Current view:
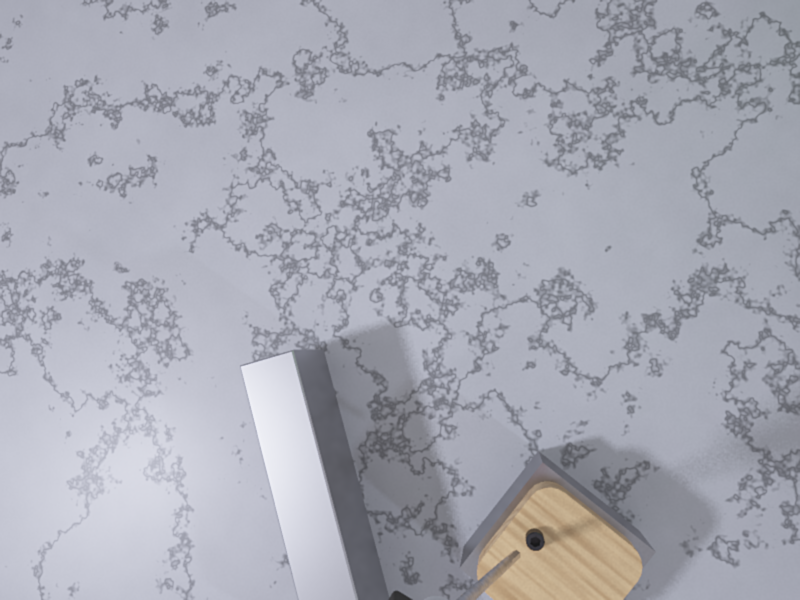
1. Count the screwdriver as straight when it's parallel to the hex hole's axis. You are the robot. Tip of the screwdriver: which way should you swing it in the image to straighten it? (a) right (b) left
b
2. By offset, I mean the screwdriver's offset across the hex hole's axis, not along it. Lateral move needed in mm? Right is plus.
6.5 mm
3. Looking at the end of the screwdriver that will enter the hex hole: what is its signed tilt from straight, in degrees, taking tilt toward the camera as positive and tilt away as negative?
-5°
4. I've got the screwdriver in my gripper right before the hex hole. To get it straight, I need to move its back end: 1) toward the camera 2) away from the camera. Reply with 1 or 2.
2
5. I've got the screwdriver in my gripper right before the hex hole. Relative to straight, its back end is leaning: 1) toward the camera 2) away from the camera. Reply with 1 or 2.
1
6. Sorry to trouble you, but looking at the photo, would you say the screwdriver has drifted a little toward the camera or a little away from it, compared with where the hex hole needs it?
away
